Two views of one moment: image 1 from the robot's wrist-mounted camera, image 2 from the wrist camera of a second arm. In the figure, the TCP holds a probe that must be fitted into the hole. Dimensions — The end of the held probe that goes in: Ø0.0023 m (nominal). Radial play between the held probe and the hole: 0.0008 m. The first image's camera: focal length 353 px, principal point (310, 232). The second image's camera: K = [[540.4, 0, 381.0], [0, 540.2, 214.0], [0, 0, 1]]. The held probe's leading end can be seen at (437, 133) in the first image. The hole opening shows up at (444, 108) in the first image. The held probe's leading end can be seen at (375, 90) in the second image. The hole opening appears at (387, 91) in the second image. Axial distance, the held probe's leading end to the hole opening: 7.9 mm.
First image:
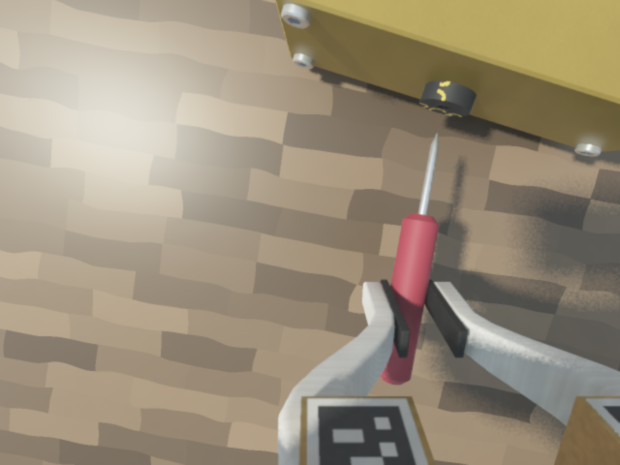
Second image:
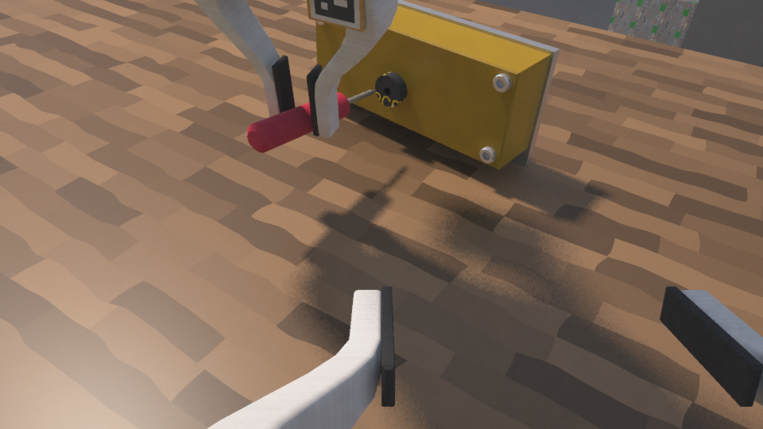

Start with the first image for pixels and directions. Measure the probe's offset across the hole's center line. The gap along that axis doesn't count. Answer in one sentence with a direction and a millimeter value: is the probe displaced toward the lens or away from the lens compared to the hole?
It is displaced 3.0 mm toward the lens.

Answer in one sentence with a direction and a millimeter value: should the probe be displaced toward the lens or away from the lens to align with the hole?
It should be displaced 3.0 mm away from the lens.

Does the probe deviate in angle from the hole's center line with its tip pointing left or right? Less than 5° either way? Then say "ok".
Left

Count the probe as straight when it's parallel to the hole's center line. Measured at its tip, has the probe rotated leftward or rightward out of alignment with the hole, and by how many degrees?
Leftward, 9°

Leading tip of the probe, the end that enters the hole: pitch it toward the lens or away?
Toward the lens
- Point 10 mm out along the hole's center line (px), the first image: (432, 141)
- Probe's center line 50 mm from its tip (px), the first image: (405, 304)
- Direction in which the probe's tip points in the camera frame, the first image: [0.17, -0.98, -0.02]
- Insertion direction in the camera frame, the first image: [0.29, -0.94, -0.16]
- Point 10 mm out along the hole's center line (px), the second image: (372, 98)
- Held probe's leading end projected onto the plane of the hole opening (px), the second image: (387, 85)
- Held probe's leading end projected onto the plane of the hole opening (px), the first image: (446, 105)

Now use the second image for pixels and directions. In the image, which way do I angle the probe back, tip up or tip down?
Tip up
